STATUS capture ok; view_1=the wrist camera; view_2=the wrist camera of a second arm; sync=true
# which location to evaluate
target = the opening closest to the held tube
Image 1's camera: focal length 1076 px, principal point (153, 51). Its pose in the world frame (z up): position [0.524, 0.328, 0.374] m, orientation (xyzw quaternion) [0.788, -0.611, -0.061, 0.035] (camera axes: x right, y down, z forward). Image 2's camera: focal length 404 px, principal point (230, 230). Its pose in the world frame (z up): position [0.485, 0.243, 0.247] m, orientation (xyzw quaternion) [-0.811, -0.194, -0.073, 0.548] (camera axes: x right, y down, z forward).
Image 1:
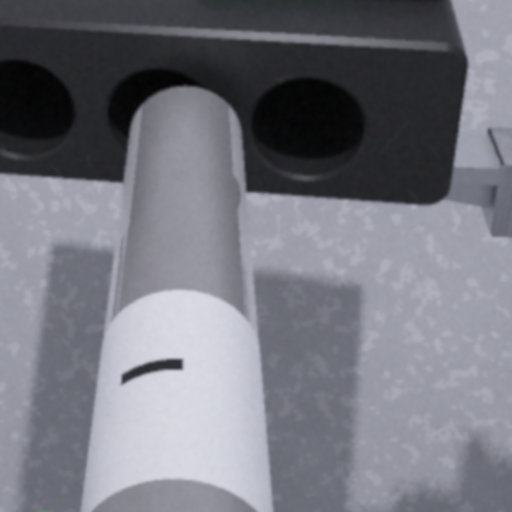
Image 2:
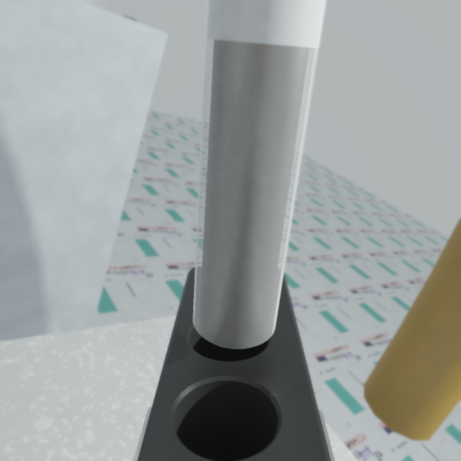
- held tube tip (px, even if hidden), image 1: (185, 134)
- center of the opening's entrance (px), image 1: (161, 120)
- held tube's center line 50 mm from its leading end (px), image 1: (181, 309)
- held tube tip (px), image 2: (233, 323)
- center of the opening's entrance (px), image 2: (228, 334)
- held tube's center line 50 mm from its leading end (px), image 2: (255, 101)
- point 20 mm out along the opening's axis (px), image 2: (229, 261)
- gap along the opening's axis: 6.5 mm
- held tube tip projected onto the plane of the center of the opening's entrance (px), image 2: (233, 346)
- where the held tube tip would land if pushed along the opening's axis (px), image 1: (189, 116)

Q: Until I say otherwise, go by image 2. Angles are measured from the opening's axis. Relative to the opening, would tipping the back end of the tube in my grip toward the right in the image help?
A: No

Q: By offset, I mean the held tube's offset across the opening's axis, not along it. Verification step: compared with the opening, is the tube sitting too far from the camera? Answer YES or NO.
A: NO

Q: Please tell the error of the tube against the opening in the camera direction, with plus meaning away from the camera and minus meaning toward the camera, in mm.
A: -5.1 mm

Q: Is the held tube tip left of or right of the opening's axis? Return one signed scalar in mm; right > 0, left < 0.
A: 1.2

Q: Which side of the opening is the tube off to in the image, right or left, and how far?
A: Right, 1.2 mm

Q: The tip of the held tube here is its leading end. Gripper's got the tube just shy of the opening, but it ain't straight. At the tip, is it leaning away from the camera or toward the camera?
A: Away

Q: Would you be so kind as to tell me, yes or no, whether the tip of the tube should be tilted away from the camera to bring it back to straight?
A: No
